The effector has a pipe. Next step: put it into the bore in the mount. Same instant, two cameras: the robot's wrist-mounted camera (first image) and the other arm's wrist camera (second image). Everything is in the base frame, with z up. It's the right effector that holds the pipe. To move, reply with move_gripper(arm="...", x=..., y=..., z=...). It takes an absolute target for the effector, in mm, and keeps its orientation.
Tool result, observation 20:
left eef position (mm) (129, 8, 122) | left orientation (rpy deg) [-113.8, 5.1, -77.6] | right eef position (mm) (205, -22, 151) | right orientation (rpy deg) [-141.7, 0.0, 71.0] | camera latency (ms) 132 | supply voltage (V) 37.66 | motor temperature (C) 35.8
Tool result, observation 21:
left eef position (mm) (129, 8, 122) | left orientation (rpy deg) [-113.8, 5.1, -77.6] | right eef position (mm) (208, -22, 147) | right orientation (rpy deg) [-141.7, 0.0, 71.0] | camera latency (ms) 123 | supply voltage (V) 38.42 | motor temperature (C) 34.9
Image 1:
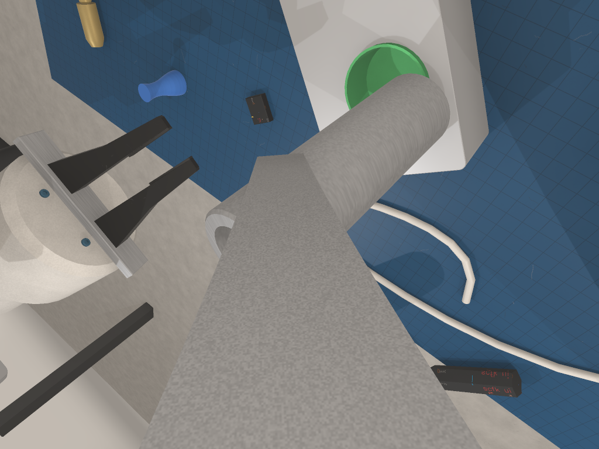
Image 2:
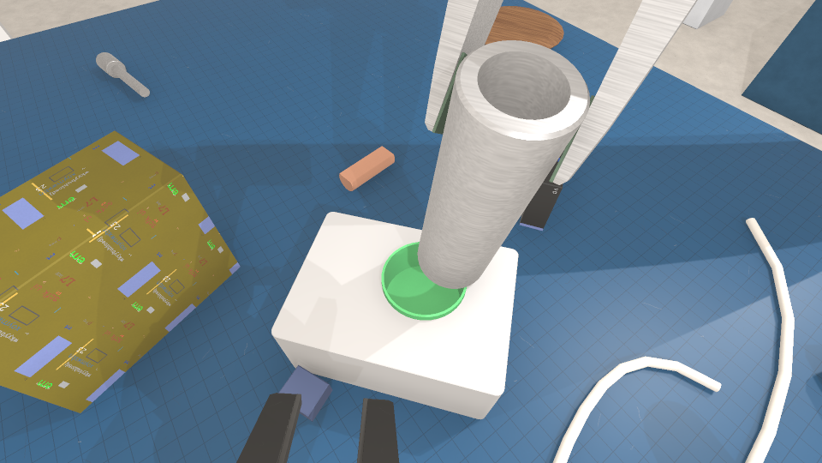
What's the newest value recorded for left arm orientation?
[-113.8, 5.1, -77.6]
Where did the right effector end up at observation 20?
(205, -22, 151)
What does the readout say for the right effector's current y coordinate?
-22
